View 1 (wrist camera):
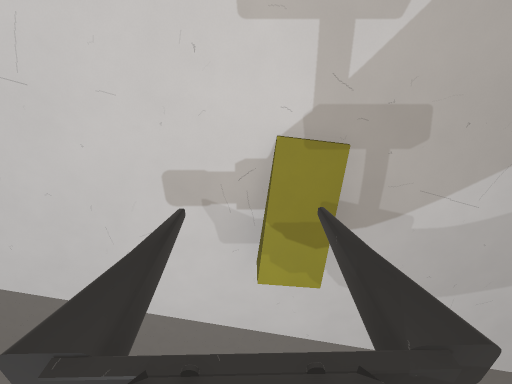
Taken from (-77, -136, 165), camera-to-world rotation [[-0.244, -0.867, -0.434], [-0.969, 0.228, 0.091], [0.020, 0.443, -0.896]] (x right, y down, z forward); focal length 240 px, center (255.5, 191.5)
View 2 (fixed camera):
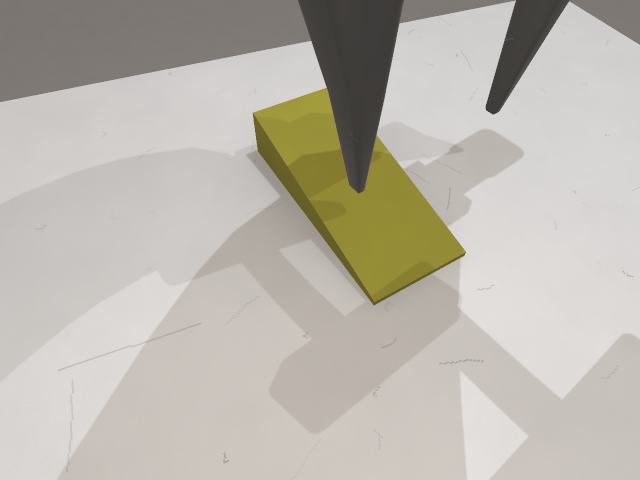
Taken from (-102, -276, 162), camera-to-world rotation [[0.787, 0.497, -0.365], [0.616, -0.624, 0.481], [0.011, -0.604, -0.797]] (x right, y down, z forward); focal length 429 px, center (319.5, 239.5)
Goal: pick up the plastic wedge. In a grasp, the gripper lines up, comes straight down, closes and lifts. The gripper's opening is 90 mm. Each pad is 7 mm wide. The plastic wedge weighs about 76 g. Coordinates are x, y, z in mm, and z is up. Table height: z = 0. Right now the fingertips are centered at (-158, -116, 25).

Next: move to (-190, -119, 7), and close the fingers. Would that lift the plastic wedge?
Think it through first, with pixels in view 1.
Open fingertips: (209, 233) and (321, 232)
Their height above the table: 7 mm
Way in: a finger hits the plastic wedge at (325, 242).
Answer: No

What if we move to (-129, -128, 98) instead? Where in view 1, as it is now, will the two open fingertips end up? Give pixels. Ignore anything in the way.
(136, 244) and (395, 241)

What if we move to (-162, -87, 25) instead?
(147, 225) and (277, 224)

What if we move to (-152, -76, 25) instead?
(127, 217) and (259, 216)

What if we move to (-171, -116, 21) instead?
(193, 224) and (319, 223)

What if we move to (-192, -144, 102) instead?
(231, 352) and (434, 348)

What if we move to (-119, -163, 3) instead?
(239, 131) and (372, 130)

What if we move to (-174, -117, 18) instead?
(197, 224) and (320, 223)

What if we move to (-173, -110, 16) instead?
(188, 224) and (310, 223)
